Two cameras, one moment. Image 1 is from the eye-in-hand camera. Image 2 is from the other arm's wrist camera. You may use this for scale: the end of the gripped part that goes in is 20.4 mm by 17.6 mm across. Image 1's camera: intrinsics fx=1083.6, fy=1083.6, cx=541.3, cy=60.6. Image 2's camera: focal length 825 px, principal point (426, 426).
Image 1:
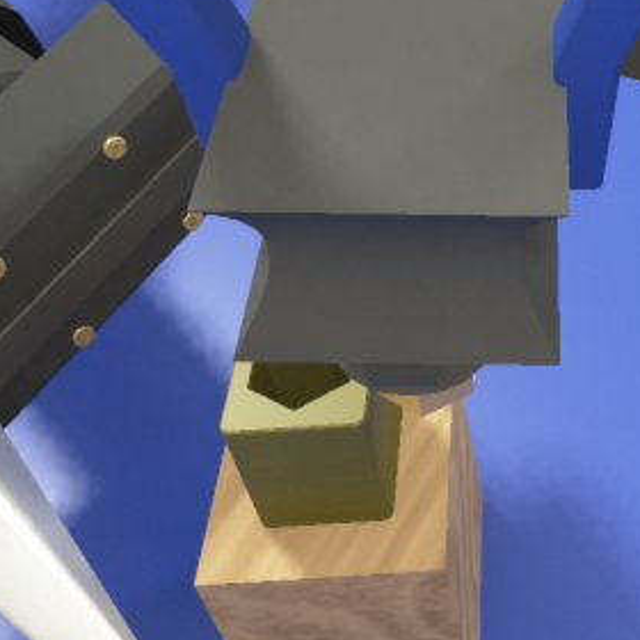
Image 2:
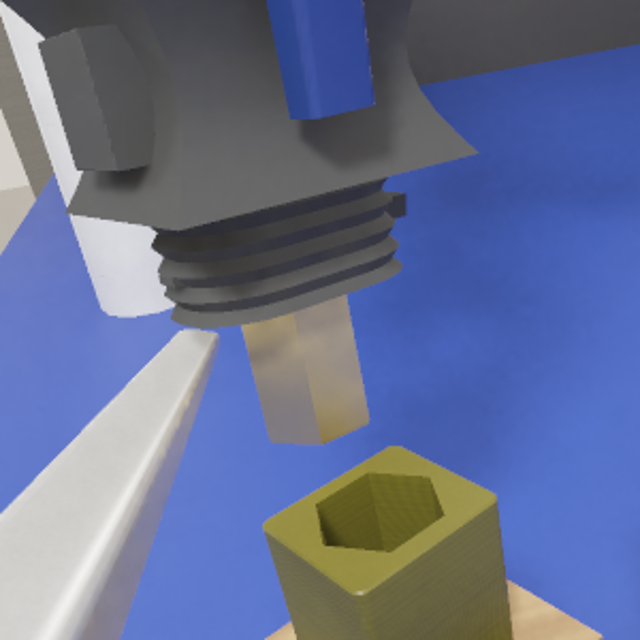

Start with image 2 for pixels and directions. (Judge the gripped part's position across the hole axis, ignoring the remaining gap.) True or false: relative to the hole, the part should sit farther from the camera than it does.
False
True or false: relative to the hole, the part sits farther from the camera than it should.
True
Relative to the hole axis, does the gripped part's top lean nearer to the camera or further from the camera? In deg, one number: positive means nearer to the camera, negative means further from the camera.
-7
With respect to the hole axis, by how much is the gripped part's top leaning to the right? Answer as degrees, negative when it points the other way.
+1
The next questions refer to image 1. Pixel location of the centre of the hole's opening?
(303, 359)
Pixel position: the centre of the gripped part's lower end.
(426, 368)
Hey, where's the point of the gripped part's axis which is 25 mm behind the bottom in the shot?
(418, 284)
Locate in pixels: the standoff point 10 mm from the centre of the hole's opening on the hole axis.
(291, 325)
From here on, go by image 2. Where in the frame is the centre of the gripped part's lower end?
(319, 423)
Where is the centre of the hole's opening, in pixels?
(378, 509)
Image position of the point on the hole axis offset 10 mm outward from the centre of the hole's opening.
(367, 457)
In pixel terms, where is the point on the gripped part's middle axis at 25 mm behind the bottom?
(290, 287)
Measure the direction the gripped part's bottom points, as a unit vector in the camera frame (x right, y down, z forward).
[0.14, 0.90, 0.41]
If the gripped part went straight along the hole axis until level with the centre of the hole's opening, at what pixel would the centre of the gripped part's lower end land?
(323, 441)
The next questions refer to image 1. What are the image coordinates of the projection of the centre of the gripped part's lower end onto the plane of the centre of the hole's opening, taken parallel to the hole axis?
(429, 381)
